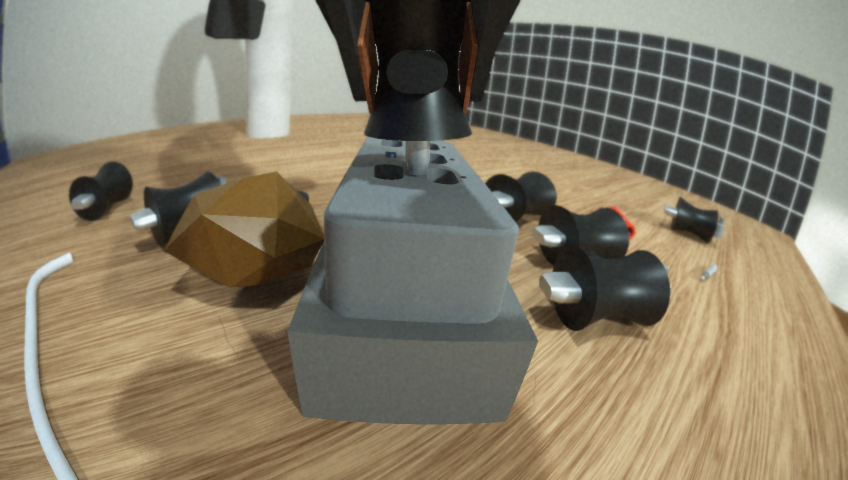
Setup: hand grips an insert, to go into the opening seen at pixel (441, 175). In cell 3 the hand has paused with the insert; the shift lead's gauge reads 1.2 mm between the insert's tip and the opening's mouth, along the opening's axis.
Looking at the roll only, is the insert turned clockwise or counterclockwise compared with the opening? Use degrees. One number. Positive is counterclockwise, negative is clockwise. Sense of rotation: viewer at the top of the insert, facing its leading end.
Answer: -4

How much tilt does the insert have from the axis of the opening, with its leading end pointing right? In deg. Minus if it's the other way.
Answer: 5

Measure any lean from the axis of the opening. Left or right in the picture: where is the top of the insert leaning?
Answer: Left

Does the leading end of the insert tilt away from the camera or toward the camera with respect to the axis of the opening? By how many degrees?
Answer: 1 degree away

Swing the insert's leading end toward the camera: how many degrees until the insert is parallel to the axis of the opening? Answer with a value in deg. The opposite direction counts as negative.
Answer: 1

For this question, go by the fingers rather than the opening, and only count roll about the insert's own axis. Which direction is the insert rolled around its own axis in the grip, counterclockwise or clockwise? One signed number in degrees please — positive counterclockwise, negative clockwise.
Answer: 0
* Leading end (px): (417, 170)
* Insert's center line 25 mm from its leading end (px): (418, 101)
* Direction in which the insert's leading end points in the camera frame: [-0.01, 0.90, 0.43]
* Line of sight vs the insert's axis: 76 degrees
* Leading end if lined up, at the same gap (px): (441, 172)
